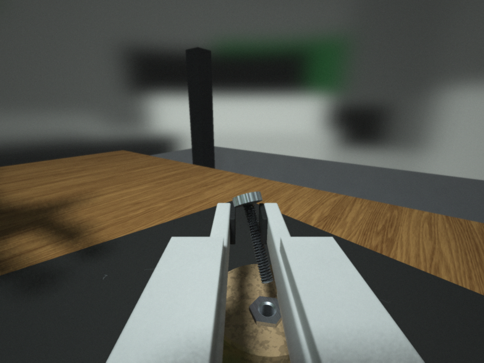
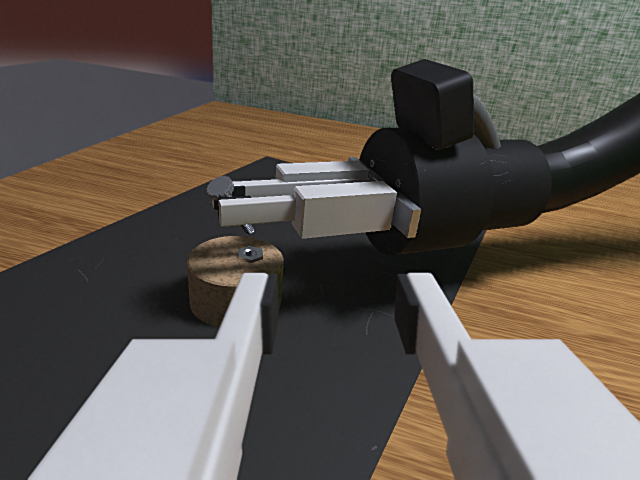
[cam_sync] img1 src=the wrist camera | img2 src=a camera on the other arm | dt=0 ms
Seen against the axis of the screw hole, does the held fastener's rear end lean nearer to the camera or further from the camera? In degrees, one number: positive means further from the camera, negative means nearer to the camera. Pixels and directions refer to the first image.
27
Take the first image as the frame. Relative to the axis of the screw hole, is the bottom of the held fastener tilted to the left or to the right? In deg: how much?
Right, 18°
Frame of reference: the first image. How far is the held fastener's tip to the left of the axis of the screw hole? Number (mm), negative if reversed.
0
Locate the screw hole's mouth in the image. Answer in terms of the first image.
[267, 309]
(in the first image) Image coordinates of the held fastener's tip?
[267, 281]
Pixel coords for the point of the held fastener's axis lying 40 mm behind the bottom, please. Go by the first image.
[246, 198]
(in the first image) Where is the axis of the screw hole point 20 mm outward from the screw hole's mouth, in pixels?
[268, 274]
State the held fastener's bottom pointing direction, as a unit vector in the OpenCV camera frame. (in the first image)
[0.23, 0.95, -0.18]
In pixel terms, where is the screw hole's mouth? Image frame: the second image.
[250, 252]
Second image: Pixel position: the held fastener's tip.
[249, 231]
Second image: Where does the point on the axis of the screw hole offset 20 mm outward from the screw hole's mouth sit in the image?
[251, 224]
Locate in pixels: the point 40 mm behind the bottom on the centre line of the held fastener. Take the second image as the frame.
[219, 187]
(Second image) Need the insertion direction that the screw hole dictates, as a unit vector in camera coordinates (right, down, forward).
[-0.09, 0.87, 0.48]
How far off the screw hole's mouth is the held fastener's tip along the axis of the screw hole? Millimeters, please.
15 mm
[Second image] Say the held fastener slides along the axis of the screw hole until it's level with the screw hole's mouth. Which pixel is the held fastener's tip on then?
[249, 253]
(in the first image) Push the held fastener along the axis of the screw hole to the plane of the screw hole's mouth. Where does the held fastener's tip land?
[266, 307]
